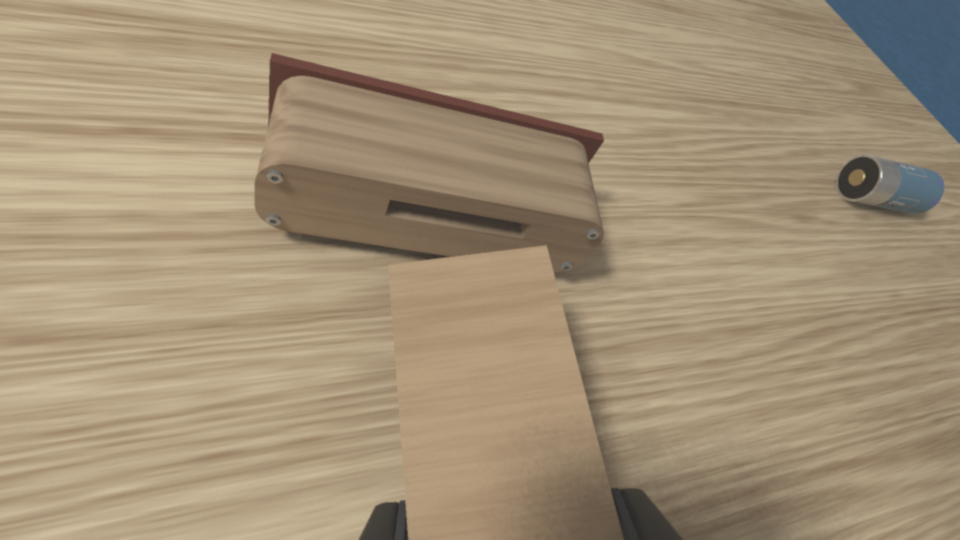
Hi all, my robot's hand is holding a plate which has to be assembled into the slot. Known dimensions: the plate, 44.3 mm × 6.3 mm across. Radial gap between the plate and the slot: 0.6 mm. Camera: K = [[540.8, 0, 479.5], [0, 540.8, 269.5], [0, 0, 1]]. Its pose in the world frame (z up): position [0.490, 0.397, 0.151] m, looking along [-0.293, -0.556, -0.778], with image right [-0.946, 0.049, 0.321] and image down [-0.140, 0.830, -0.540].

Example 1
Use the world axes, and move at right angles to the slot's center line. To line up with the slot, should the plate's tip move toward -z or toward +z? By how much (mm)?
-z, 7 mm

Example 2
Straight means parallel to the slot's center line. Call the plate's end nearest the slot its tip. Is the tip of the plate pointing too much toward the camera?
Yes

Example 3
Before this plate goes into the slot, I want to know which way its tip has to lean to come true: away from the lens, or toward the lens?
Away from the lens

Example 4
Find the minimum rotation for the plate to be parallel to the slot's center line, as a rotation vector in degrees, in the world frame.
[0, 0, -6]

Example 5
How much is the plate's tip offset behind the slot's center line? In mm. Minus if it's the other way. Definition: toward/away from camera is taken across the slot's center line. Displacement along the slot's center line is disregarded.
-7

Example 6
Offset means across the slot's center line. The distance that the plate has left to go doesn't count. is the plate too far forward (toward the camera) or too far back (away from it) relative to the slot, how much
too far forward, 7 mm

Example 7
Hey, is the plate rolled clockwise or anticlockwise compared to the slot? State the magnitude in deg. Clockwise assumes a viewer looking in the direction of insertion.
Anticlockwise, 18.6°

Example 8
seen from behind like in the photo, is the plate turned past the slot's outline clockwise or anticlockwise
anticlockwise

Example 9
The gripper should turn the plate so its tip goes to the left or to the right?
So the tip goes to the right.

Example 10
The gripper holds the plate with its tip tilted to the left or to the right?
The tip is tilted to the left.

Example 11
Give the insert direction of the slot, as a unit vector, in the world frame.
[0.00, -1.00, 0.00]

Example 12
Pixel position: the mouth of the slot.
x=459, y=220

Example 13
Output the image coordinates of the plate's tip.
x=468, y=260

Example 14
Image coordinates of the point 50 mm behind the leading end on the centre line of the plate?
x=498, y=438

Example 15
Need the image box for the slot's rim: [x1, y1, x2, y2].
[385, 199, 531, 238]

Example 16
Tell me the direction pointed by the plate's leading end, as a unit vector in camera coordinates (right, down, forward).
[-0.15, -0.84, 0.52]

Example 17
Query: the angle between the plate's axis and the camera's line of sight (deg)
57.5°

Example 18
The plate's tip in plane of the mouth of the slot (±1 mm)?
No

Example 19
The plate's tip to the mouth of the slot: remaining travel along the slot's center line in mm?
20 mm

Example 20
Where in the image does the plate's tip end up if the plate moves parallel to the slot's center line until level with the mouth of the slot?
x=465, y=206

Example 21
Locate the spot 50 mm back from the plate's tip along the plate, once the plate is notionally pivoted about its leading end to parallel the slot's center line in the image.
x=476, y=438
